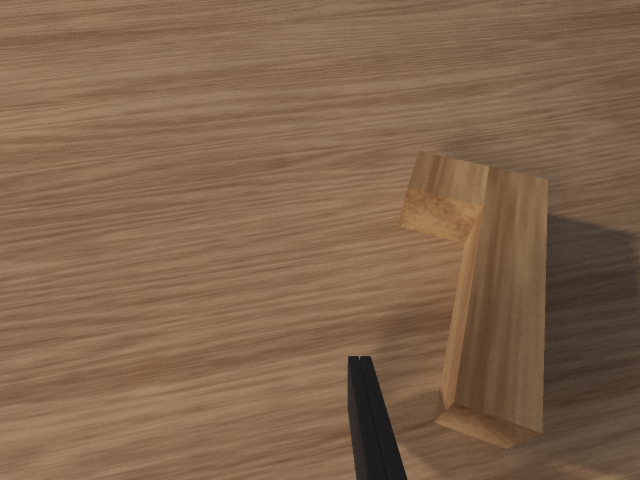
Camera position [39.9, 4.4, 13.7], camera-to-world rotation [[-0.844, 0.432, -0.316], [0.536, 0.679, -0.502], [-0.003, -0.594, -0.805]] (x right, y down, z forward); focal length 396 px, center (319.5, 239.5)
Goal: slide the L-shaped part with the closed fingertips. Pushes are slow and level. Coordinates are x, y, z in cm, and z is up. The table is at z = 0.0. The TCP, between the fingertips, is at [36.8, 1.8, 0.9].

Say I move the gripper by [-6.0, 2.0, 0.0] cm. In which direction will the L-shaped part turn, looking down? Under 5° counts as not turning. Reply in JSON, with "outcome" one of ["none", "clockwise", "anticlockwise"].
{"outcome": "anticlockwise"}

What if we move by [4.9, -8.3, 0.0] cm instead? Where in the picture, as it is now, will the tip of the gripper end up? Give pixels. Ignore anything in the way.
[129, 265]
